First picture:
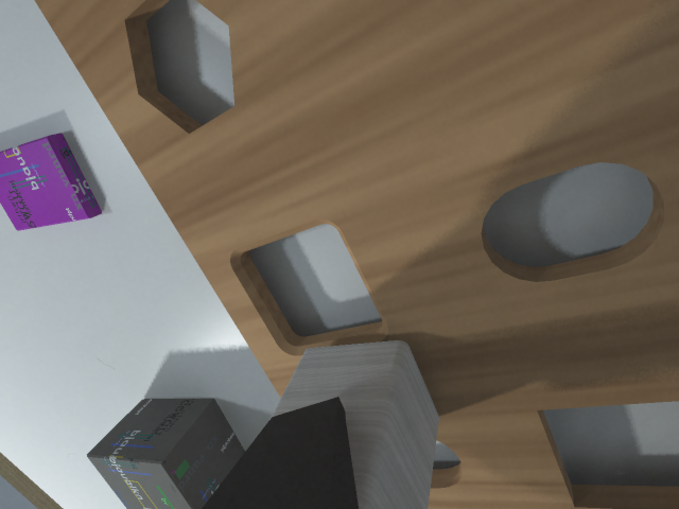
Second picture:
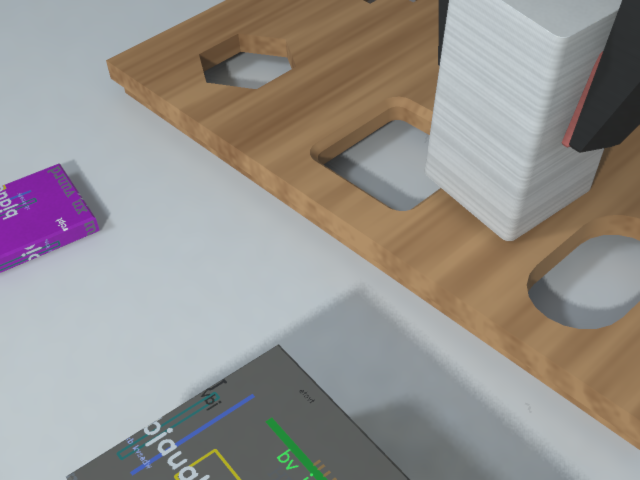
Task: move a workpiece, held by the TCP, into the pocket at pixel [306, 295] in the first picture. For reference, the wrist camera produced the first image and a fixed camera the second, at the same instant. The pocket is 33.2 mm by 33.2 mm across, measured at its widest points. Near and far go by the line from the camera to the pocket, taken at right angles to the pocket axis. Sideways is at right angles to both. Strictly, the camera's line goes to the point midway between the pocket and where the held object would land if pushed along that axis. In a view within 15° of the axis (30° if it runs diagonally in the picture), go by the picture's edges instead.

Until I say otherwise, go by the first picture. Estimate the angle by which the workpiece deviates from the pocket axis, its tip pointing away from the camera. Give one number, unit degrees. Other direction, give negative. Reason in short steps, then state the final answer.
Tip at (371, 384)
10 mm back along its center line: (362, 414)
If it were straight, that would be at (360, 412)
The difference has a component of 1.9 px away from the camera
At about 2.56 px/mm, that's 1.9 / 2.56 = 0.7 mm
Its rear end leans asin(0.7 / 10) = 4° that way, so its tip points toward the camera
Answer: -4
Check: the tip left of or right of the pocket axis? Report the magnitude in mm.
27.5 mm right
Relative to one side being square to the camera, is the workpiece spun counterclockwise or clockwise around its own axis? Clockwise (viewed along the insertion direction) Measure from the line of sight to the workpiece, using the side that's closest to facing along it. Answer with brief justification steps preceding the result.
Across its tip, its midline runs from (324, 386) to (424, 382)
Square to the camera, that would run from (320, 366) to (425, 403)
So it's rolled about 32° counterclockwise
Answer: Counterclockwise
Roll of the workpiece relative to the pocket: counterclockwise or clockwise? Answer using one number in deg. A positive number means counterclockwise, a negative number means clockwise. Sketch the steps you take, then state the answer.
Across its tip, its midline runs from (324, 386) to (424, 382)
Matched to the pocket, that would run from (326, 389) to (422, 378)
So it's rolled about 5° clockwise
Answer: -5
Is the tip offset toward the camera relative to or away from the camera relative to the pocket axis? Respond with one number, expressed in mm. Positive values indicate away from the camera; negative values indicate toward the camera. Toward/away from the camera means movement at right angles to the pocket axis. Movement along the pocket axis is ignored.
14.0
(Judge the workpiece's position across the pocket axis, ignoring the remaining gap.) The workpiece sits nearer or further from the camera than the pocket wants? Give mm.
Further, 14.0 mm.
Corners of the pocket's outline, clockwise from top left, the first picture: (232, 258), (329, 223), (384, 334), (287, 352)
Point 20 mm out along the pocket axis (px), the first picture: (270, 341)
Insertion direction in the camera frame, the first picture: [0.35, -0.44, 0.83]
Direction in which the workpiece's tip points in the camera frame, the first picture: [0.30, -0.54, 0.79]
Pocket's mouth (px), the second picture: (399, 149)
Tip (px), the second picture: (506, 179)
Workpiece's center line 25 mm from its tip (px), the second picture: (525, 103)
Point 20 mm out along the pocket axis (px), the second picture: (400, 87)
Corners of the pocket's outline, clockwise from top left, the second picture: (311, 151), (396, 97), (488, 147), (402, 209)
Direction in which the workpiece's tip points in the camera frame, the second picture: [-0.02, 0.65, 0.76]
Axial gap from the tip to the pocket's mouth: 2.7 mm
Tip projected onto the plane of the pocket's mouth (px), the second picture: (506, 187)
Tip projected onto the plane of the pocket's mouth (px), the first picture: (374, 377)
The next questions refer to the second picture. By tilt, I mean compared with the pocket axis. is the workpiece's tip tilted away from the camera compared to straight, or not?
yes
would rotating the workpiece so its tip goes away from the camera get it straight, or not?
no
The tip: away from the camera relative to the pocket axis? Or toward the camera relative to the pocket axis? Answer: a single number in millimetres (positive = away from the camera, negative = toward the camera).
-13.1
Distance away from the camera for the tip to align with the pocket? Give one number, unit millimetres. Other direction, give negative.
13.1
